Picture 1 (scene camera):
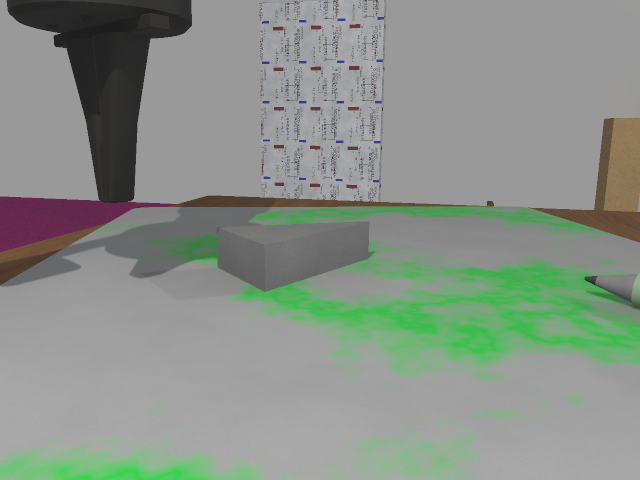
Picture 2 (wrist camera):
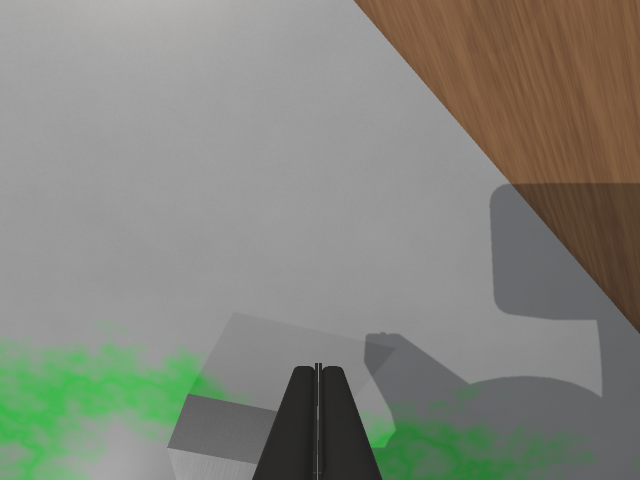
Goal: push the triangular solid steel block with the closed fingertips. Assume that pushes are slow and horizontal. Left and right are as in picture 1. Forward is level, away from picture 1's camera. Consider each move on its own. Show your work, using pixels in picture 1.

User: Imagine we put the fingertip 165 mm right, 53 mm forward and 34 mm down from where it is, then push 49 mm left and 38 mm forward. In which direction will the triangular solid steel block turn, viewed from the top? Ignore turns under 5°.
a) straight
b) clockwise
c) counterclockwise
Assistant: Center of mass: (286, 250)
Path: (419, 248) to (337, 235)
Looking along the push, its line passes 55 mm right of the center of mass.
Pushing on the right turns it counterclockwise.
Answer: c

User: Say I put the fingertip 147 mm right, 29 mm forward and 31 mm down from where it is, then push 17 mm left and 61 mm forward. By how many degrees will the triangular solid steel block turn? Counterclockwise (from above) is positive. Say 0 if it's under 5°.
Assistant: Center of mass: (286, 250)
Path: (395, 250) to (357, 230)
Looking along the push, its line passes 56 mm right of the center of mass.
Pushing on the right turns it counterclockwise.
Answer: 15

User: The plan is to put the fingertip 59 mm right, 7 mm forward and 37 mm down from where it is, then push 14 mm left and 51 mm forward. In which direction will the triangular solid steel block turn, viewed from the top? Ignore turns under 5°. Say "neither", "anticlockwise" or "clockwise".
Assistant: Center of mass: (286, 250)
Path: (236, 269) to (225, 248)
Looking along the push, its line passes 35 mm left of the center of mass.
Pushing on the left turns it clockwise.
Answer: clockwise

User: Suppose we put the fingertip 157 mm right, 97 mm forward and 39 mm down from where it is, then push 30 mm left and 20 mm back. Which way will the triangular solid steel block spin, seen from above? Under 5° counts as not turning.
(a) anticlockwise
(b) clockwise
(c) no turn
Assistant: Center of mass: (286, 250)
Path: (396, 240) to (354, 246)
The line of the push goes through the center of mass.
That leaves almost no lever to turn it.
Answer: c

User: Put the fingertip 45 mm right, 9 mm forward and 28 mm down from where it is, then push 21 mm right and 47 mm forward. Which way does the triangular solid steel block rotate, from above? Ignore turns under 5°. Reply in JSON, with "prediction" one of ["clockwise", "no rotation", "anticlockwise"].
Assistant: Center of mass: (286, 250)
Path: (210, 252) to (259, 235)
Looking along the push, its line passes 19 mm left of the center of mass.
Pushing on the left turns it clockwise.
Answer: {"prediction": "clockwise"}

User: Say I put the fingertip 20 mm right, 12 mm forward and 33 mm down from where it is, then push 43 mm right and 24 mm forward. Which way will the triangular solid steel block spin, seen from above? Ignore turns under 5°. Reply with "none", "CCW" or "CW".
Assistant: Center of mass: (286, 250)
Path: (164, 258) to (250, 249)
The line of the push goes through the center of mass.
That leaves almost no lever to turn it.
Answer: none
